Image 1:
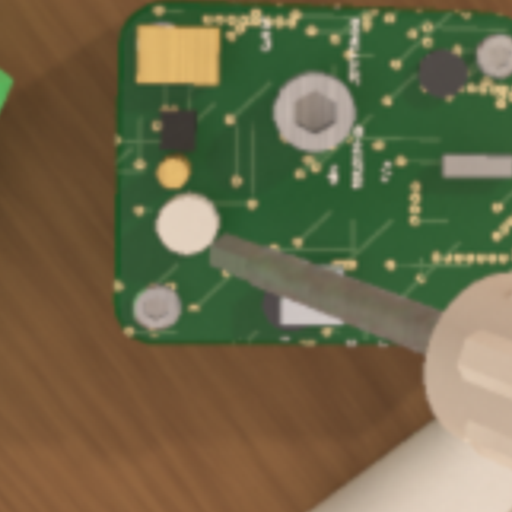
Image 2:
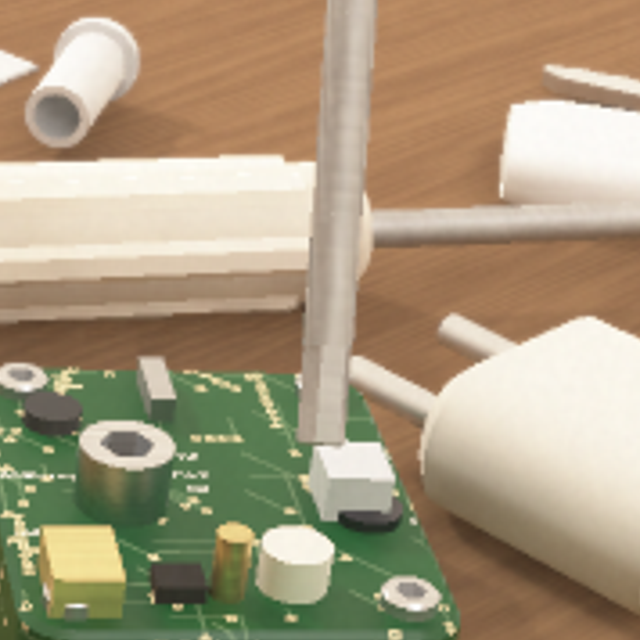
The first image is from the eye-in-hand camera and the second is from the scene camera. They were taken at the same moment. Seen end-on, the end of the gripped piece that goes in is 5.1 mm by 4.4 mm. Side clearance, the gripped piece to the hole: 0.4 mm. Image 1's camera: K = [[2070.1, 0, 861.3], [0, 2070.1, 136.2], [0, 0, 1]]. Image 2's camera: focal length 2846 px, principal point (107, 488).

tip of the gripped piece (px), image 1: (225, 252)
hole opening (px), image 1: (314, 112)
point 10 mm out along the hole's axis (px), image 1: (316, 119)
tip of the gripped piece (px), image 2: (320, 445)
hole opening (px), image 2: (127, 444)
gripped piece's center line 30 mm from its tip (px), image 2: (341, 146)
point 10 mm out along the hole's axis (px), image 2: (137, 359)
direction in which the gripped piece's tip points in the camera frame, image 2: [-0.07, 1.00, 0.04]
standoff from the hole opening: 6 mm
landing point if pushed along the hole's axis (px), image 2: (311, 499)
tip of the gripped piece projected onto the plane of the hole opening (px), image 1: (226, 244)
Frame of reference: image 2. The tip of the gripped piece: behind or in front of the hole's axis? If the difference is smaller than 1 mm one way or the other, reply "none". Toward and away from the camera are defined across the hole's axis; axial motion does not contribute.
in front
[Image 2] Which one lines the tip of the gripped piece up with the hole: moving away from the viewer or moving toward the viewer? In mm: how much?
away, 6 mm
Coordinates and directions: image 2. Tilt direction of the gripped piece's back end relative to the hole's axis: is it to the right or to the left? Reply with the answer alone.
left
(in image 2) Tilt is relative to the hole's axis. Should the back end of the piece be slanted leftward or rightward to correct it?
It should be slanted rightward.
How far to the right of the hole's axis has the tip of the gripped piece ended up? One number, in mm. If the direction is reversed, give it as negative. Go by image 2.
20
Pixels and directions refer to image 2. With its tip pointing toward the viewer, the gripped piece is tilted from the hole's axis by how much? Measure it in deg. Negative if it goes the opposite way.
28.2
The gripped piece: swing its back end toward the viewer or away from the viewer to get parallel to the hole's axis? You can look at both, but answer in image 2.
toward
